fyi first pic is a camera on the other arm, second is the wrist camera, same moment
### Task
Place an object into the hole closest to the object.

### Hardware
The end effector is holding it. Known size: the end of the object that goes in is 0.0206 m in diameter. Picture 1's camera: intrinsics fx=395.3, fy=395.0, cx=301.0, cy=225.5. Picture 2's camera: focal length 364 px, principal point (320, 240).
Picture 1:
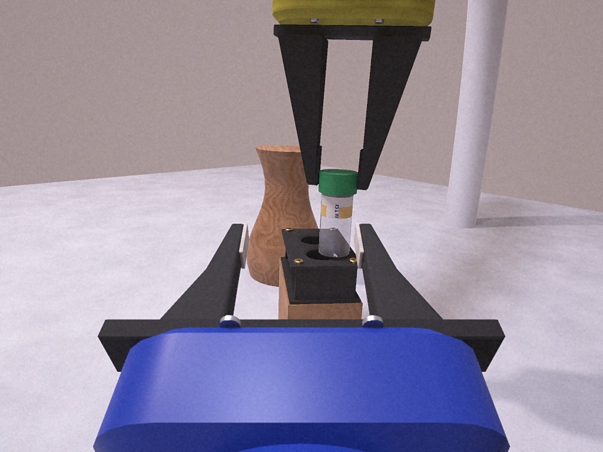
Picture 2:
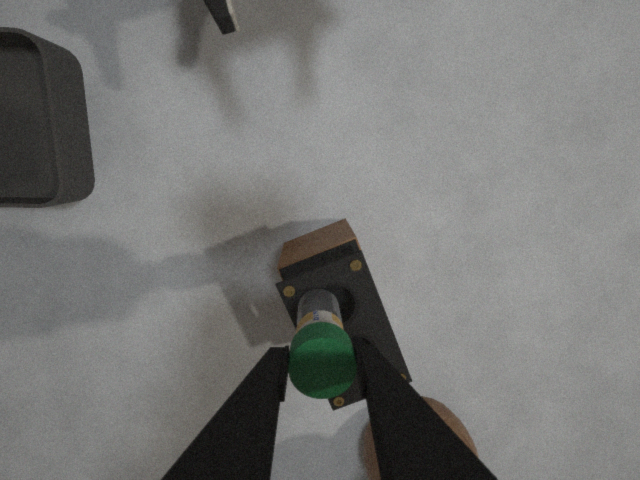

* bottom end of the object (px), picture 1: (333, 253)
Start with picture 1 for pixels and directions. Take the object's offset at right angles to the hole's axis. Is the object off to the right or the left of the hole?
It's off to the right.
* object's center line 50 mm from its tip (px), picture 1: (338, 179)
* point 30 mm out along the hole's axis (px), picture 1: (324, 210)
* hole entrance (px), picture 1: (321, 253)
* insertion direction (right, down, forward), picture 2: [-0.03, -0.22, 0.97]
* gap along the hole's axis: 1.1 mm
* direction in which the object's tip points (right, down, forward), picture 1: [-0.03, 0.96, 0.28]
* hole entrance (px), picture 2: (334, 306)
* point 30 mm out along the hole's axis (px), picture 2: (339, 334)
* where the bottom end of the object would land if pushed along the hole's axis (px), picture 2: (318, 306)
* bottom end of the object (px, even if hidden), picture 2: (318, 307)
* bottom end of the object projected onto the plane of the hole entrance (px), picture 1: (333, 254)
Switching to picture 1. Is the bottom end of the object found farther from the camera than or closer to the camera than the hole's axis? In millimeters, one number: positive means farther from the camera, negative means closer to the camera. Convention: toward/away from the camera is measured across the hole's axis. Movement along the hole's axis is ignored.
-1.4
